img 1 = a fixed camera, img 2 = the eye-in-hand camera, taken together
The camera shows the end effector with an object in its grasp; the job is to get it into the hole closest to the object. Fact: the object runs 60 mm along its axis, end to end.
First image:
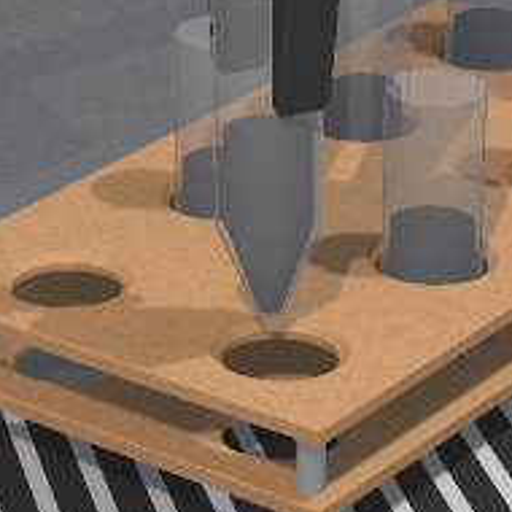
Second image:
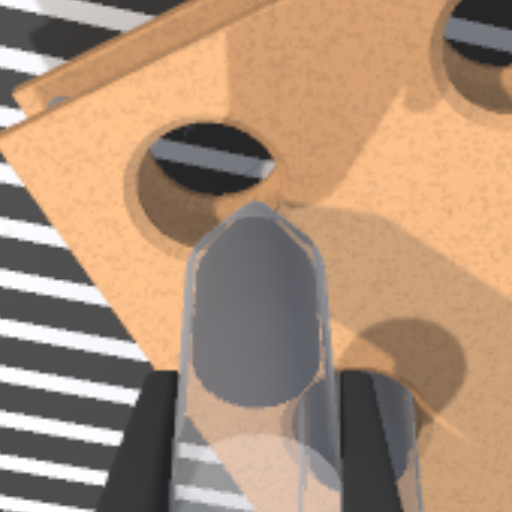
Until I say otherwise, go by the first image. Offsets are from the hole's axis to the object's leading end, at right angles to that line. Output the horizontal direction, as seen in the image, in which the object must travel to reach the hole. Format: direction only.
right
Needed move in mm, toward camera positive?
6.5 mm
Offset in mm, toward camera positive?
-6.5 mm
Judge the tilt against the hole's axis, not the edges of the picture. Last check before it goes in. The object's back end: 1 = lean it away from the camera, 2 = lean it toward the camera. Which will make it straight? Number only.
2
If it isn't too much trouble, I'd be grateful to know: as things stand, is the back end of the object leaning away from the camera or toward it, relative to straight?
Away
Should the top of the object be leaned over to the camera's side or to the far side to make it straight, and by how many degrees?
To the camera's side, 2 degrees.
